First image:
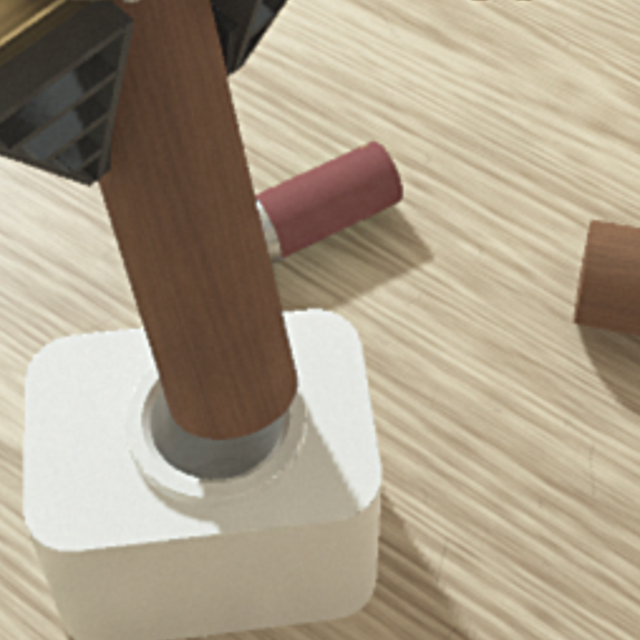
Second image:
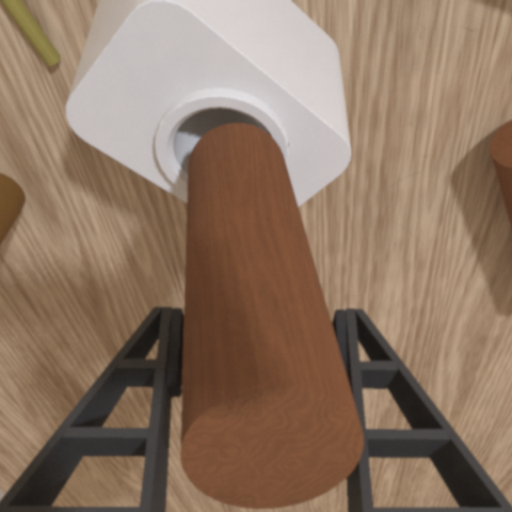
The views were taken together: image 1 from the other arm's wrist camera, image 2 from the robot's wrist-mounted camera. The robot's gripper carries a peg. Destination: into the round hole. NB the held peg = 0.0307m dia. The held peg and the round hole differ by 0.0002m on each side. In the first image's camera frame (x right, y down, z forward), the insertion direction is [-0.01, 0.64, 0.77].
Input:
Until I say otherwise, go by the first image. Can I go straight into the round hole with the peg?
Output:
Not yet. Swing the peg's tail end 7° to the right and 16° toward the viewer, pivoting on its leading end. Move the peg 4.6 mm to the left and 2.2 mm toward the viewer. Then slide it straight in.
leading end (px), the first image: (233, 390)
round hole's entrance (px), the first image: (216, 415)
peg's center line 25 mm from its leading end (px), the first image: (211, 309)
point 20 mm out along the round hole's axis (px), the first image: (210, 370)
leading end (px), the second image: (237, 171)
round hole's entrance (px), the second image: (221, 154)
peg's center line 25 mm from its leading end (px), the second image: (241, 208)
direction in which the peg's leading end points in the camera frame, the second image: [-0.10, -0.61, 0.79]
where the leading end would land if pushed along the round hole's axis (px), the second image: (237, 157)
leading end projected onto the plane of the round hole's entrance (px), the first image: (234, 404)
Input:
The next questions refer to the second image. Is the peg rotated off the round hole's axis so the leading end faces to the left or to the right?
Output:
left
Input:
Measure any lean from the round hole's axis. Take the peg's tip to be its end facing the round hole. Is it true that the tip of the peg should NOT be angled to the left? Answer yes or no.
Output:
yes
